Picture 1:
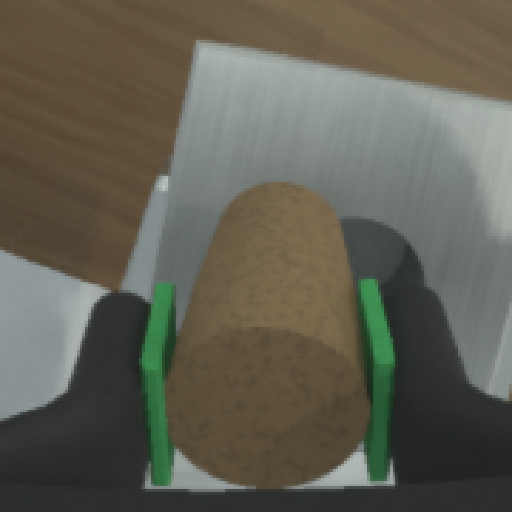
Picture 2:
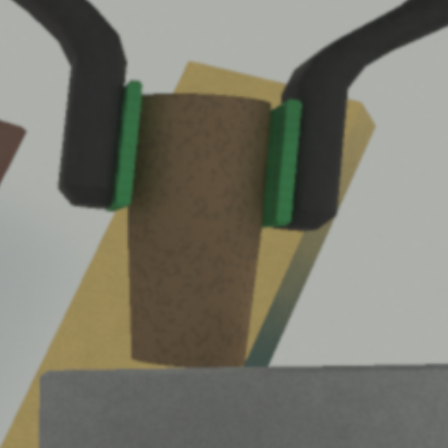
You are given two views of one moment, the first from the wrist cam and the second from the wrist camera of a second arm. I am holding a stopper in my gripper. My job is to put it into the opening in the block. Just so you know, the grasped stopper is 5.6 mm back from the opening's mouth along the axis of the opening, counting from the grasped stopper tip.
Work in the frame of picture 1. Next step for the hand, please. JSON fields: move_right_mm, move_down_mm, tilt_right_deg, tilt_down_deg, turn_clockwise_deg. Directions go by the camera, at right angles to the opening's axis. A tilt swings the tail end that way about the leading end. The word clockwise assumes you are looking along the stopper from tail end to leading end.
{"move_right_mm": 8.7, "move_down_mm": 7.4, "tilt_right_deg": -1, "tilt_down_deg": -17, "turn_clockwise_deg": 0}
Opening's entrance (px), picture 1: (352, 288)
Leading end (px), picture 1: (279, 238)
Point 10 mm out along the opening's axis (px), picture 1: (354, 308)
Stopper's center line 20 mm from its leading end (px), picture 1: (271, 331)
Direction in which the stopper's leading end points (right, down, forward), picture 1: [0.07, -0.25, 0.97]
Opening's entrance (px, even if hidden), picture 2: (269, 397)
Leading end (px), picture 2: (187, 361)
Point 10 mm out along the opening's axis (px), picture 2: (266, 316)
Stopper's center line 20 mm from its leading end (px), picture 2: (195, 205)
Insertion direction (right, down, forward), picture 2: [0.00, 0.95, -0.32]
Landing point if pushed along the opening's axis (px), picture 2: (188, 405)
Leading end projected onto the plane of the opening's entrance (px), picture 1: (282, 229)
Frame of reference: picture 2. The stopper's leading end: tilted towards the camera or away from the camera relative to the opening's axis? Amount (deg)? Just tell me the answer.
16.7° away
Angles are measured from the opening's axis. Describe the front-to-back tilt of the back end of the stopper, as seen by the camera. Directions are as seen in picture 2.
Leaning toward the camera
